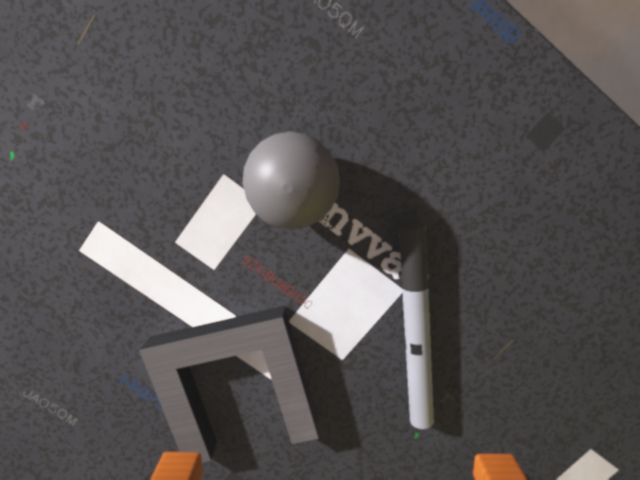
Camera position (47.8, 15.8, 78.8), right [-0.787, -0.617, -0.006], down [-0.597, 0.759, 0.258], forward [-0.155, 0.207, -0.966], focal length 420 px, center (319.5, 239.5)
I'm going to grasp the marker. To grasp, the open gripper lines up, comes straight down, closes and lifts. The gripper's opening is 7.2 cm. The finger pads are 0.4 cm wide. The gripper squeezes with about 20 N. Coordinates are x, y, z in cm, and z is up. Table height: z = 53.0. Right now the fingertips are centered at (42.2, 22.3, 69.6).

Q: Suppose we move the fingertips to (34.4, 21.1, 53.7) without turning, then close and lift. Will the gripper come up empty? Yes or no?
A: No

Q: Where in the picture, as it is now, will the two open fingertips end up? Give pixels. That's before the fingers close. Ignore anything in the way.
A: (378, 325) and (488, 326)

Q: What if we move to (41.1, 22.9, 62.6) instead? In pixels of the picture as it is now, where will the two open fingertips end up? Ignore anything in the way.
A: (258, 360) and (424, 361)

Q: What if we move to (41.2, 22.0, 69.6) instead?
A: (237, 473) and (507, 474)

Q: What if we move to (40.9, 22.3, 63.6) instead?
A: (268, 365) and (444, 366)

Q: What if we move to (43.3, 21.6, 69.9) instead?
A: (176, 431) and (462, 432)

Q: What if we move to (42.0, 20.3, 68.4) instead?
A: (256, 388) and (510, 389)

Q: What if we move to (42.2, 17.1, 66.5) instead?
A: (324, 277) and (556, 278)
